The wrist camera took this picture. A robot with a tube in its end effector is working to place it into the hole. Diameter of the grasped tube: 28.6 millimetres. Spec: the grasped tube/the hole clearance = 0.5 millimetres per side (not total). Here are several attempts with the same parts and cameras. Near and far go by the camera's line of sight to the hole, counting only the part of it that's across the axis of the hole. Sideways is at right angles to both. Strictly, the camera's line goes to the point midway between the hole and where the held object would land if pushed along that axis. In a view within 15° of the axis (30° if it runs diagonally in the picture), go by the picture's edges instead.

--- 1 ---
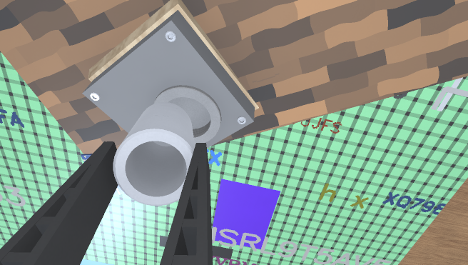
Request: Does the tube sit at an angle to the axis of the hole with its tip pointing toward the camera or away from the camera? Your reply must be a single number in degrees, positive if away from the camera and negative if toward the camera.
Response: 26
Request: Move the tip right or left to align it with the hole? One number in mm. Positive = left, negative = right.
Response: -9.2
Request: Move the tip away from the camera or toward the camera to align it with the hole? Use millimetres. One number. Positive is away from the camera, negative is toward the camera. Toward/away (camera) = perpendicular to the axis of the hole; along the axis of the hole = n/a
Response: 4.0
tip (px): [165, 128]
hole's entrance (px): [186, 118]
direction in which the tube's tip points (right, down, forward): [-0.22, -0.33, 0.92]

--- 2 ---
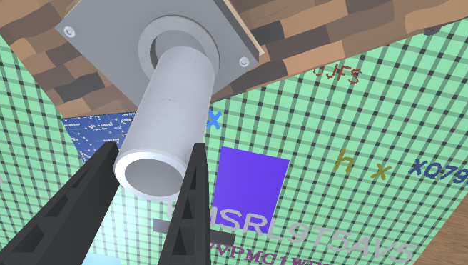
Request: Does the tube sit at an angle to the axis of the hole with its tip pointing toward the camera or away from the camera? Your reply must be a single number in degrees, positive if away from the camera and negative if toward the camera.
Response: -6
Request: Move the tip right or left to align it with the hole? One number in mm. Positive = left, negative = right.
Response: 6.3
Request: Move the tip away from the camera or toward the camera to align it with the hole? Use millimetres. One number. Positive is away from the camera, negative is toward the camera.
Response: -0.5
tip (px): [186, 73]
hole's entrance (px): [178, 59]
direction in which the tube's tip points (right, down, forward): [0.01, -0.74, 0.68]
